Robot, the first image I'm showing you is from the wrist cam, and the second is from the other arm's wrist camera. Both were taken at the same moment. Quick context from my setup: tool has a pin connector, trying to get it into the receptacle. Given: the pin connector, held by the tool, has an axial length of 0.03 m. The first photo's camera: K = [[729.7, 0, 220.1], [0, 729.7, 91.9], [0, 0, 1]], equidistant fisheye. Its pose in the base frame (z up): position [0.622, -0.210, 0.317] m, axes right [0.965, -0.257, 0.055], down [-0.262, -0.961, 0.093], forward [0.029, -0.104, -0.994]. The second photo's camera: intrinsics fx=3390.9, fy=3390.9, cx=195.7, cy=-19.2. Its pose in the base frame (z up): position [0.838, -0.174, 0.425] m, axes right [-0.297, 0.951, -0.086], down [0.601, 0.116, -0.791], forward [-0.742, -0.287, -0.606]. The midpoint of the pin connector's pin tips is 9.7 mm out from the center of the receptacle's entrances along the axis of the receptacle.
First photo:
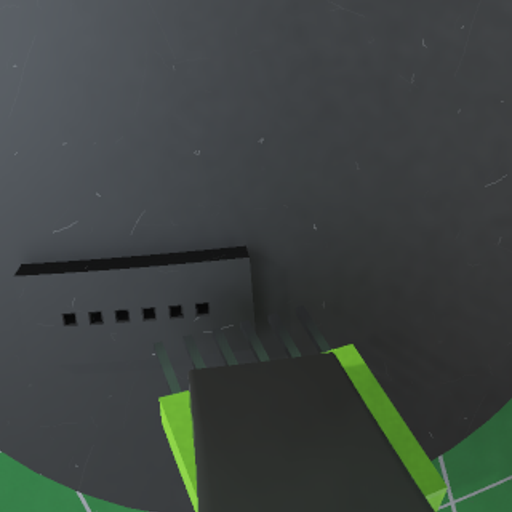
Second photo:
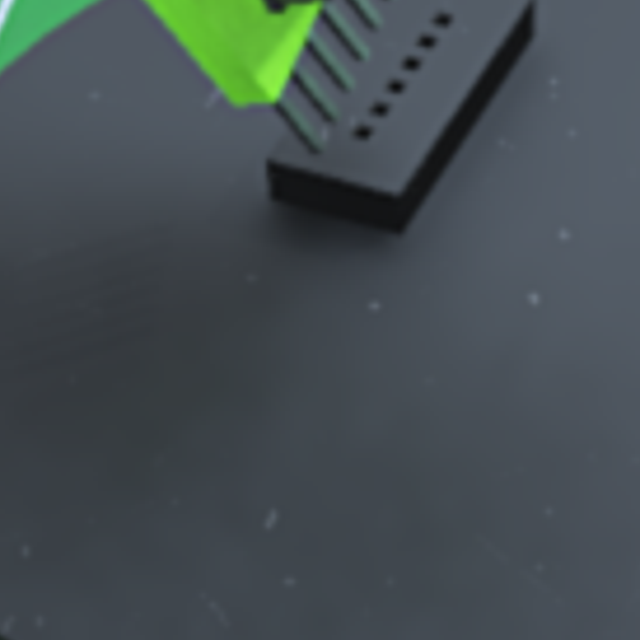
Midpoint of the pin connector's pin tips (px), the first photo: [230, 327]
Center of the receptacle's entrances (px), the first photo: [135, 315]
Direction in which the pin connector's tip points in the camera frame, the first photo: [-0.33, -0.45, 0.83]
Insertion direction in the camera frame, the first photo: [-0.05, -0.09, 0.99]
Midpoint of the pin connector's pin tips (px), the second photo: [355, 71]
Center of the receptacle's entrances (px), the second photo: [403, 74]
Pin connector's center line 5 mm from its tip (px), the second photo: [326, 35]
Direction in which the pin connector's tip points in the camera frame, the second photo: [0.53, 0.65, 0.55]
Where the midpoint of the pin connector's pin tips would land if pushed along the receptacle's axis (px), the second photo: [362, 155]
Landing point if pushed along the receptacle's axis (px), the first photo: [225, 297]

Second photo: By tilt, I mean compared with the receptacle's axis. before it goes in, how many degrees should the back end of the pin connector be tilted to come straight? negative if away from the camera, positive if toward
-3°

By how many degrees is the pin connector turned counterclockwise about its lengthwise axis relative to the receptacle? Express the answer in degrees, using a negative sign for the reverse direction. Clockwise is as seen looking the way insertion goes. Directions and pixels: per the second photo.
0

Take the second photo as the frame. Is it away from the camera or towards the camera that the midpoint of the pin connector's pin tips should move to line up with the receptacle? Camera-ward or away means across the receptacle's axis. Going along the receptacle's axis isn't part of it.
Away

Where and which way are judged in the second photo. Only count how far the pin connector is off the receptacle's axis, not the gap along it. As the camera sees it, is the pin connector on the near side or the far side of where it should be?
the near side

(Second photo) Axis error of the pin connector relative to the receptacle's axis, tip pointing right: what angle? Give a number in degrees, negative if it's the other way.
+27

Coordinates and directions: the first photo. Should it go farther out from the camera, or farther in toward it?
Farther out from the camera, 2.5 mm.

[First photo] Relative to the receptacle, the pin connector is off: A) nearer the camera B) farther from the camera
A

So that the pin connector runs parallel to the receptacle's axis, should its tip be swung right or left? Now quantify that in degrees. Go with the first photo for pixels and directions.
16° right

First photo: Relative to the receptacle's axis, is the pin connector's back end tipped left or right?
Right
